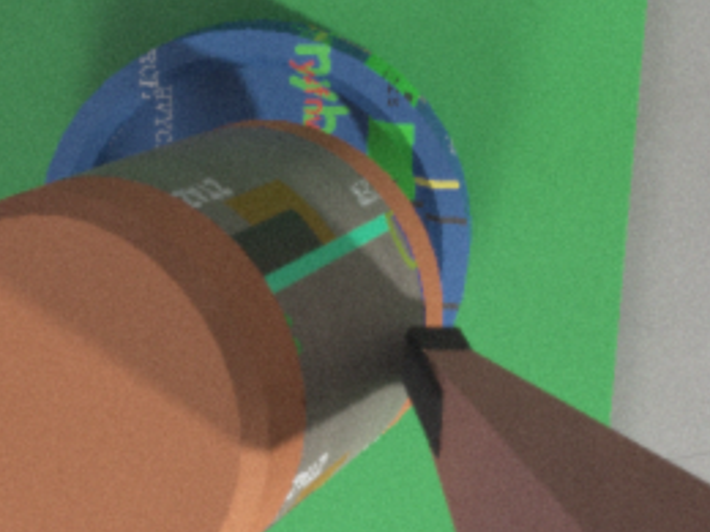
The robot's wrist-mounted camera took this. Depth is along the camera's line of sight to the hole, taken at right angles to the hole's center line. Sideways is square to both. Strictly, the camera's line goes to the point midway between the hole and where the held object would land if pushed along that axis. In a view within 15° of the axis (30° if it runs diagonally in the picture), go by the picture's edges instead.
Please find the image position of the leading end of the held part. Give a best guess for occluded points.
[283, 288]
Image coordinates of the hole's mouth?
[246, 249]
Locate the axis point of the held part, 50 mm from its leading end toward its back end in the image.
[71, 406]
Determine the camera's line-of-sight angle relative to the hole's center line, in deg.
17.6°
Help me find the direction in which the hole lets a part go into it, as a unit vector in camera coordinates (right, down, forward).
[0.23, -0.29, 0.93]
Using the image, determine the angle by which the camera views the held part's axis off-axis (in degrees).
30.2°
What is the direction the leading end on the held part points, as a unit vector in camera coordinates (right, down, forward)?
[0.51, -0.26, 0.82]
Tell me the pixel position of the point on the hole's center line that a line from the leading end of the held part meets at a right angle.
[238, 261]
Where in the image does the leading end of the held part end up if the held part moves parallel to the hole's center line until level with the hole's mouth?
[290, 275]
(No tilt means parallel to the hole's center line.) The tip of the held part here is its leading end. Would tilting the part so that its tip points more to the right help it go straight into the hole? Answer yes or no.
no
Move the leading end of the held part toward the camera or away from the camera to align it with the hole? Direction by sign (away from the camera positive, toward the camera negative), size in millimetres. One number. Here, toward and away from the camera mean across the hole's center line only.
0.0
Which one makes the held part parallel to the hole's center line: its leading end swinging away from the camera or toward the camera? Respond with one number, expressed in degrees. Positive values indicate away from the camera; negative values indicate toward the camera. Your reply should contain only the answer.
+8.7
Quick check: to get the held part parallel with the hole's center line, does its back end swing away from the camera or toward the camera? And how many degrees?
Toward, 8.7°
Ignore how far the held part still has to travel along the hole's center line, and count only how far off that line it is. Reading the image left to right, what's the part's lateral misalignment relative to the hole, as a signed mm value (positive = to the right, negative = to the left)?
+6.9 mm
